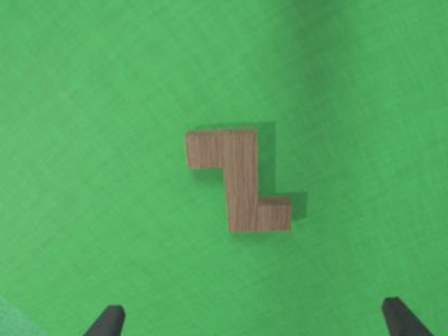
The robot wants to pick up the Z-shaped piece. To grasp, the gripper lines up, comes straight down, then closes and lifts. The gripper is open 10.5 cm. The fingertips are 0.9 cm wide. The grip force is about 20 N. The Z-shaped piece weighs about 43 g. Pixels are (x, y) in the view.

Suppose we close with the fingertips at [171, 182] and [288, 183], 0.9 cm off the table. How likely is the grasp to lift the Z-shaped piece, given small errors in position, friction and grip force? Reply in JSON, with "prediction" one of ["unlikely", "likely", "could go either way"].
{"prediction": "likely"}
